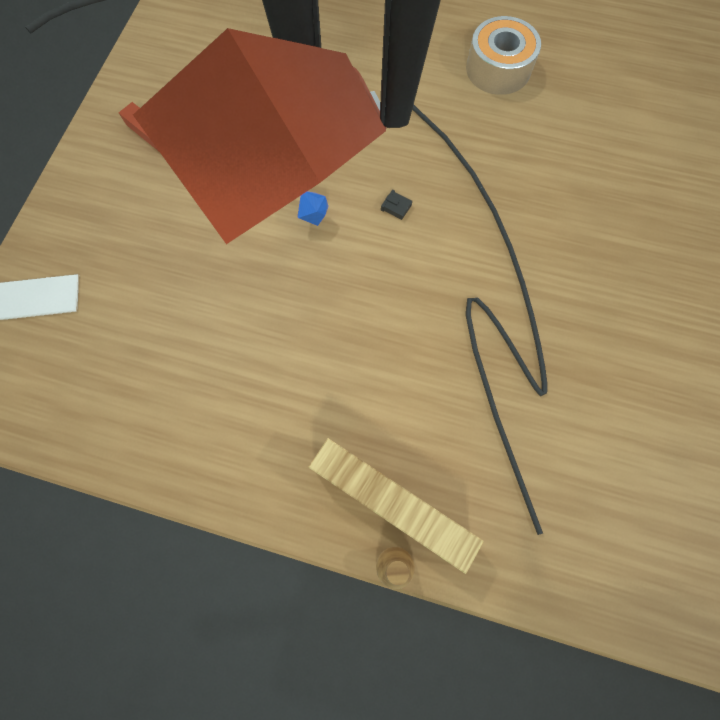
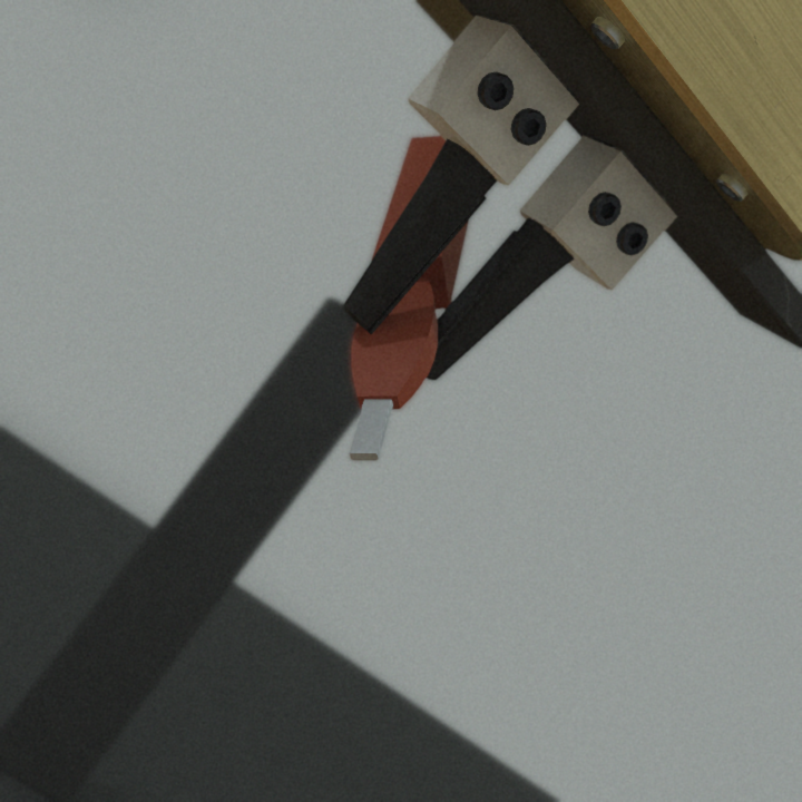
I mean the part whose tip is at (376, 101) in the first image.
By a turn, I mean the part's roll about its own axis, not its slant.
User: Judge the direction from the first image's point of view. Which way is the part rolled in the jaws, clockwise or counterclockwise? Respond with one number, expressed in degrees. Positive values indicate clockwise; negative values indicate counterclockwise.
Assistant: -31.5
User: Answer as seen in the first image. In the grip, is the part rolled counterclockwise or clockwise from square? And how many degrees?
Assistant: Counterclockwise, 31.5°
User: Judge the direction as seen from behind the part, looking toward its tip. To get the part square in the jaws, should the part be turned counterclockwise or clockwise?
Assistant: Clockwise
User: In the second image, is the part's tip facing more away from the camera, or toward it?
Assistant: Toward
